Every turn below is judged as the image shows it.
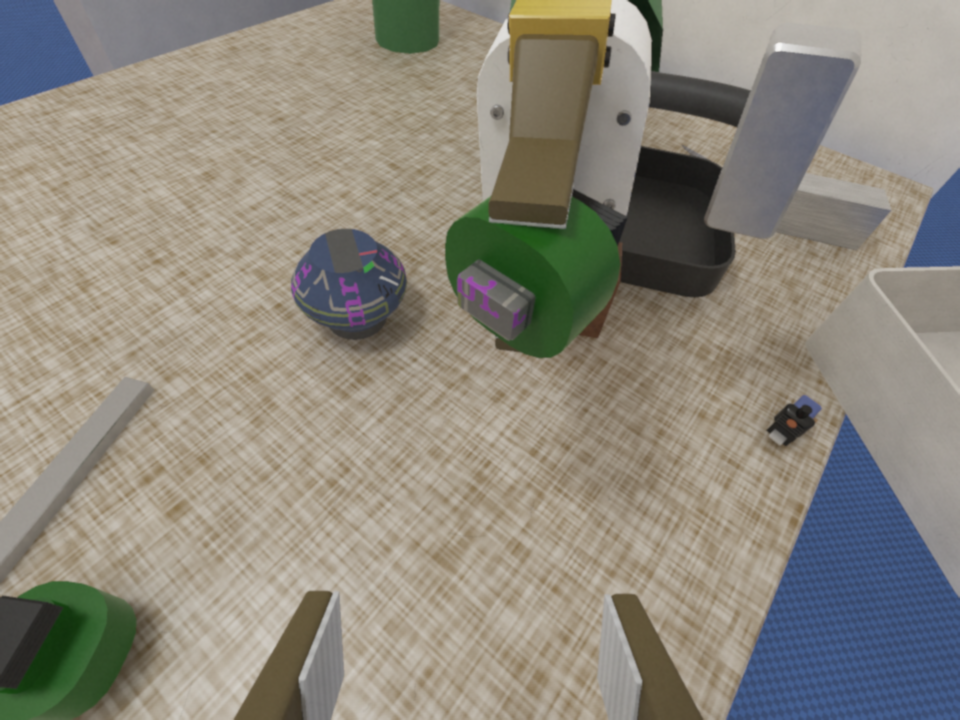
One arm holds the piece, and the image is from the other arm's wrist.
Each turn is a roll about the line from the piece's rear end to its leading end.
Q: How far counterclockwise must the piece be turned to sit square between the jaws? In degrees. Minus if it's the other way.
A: 7
